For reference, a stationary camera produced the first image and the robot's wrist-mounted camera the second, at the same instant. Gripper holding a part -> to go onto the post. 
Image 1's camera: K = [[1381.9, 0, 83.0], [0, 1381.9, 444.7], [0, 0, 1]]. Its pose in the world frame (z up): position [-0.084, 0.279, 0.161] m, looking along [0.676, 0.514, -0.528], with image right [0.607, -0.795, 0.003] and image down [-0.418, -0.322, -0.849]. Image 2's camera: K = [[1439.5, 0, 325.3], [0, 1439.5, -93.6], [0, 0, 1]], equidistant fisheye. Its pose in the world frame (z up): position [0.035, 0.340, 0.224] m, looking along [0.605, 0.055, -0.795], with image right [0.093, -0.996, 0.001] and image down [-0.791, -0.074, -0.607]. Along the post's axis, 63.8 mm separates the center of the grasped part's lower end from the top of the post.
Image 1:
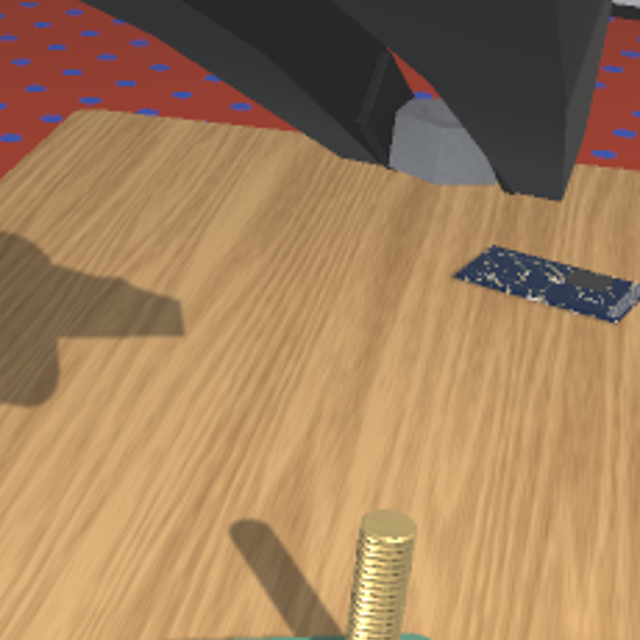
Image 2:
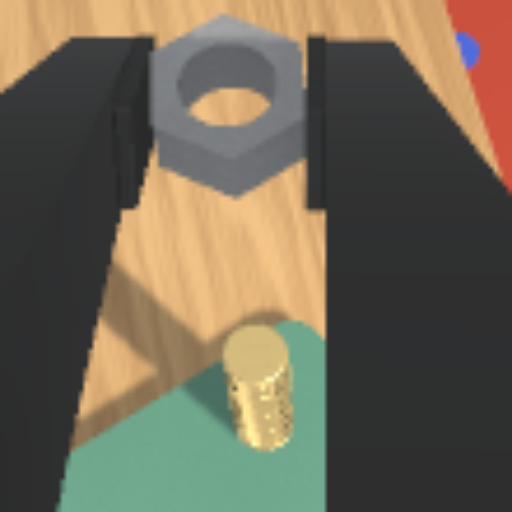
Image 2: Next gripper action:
Tilt the part's back end 4 degrees nearer to the camera, pivoting on its leading end. Shift the part 0.5 mm to the left and 3.4 mm nearer to the camera. Then push it straight on.
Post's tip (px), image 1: [389, 524]
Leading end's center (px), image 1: [448, 168]
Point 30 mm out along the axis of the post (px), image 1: [411, 373]
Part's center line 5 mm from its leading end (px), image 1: [453, 136]
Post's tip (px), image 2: [255, 353]
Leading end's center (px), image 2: [231, 127]
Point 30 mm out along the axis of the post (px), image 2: [245, 275]
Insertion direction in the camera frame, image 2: [0.00, 0.61, 0.79]
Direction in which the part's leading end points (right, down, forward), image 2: [0.00, 0.66, 0.75]
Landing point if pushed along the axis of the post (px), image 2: [255, 331]
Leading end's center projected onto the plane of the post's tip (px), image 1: [396, 514]
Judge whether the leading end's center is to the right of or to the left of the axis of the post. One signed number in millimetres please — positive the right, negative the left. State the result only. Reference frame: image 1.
1.0
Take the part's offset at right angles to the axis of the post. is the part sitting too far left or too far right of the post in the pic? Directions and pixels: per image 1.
too far right
